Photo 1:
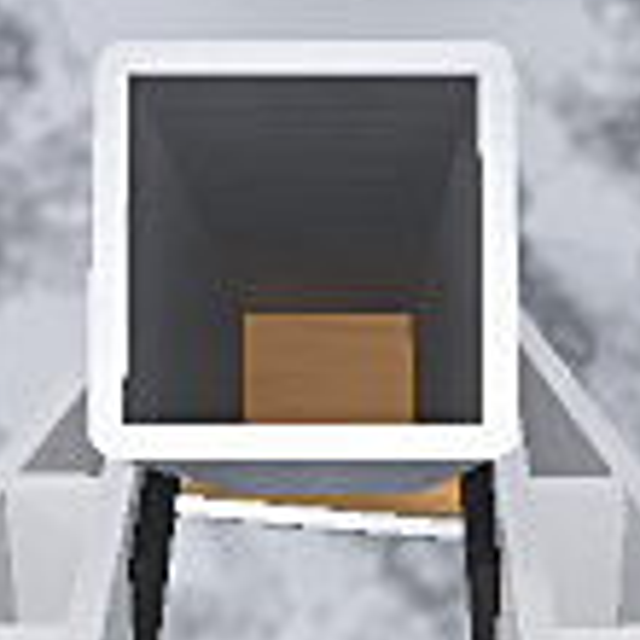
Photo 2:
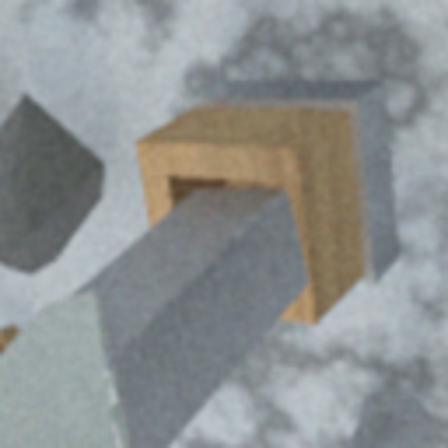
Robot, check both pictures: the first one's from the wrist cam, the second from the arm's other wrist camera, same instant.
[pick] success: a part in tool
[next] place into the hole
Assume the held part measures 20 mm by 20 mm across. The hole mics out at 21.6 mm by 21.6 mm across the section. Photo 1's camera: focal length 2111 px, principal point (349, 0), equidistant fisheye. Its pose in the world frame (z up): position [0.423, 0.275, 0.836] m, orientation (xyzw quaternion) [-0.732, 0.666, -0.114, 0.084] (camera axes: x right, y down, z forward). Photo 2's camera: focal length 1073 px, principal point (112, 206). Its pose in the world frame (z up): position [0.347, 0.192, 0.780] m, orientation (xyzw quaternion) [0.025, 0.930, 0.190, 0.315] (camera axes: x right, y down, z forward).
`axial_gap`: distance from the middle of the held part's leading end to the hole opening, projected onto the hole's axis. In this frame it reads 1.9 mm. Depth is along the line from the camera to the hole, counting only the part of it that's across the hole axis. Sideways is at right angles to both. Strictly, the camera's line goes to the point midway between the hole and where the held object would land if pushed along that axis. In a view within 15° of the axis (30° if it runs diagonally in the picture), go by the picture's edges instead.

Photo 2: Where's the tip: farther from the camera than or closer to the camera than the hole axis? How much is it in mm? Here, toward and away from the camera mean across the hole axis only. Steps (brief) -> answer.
Tip at (249, 238), hole at (222, 231)
Gap along the axis ≈ 1.9 mm
Pushed straight in, it lands at (254, 234)
Its miss has a component of 23.3 px closer to the camera
Scale that way ≈ 4.21 px/mm
Offset = 23.3 / 4.21 = 5.5 mm
So: 5.5 mm closer
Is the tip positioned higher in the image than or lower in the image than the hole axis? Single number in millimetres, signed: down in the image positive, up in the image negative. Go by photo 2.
4.0
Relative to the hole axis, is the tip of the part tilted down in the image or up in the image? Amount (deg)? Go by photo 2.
4 degrees up
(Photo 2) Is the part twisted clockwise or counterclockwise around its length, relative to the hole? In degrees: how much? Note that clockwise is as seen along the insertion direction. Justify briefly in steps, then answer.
Across its tip, its midline runs from (237, 188) to (261, 286)
Matched to the hole, that would run from (241, 188) to (257, 286)
So it's rolled about 5° counterclockwise
So: 5 degrees counterclockwise
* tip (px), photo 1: (327, 396)
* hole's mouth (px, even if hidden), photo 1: (331, 331)
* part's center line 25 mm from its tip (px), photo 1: (324, 378)
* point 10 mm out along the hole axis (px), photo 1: (335, 318)
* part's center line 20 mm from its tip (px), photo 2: (197, 290)
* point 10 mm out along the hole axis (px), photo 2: (195, 253)
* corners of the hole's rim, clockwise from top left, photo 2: (166, 175), (266, 181), (280, 290), (182, 277)
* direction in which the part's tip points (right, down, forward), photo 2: [0.54, -0.42, 0.73]
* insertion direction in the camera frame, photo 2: [0.58, -0.37, 0.73]
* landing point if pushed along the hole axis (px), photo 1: (326, 398)
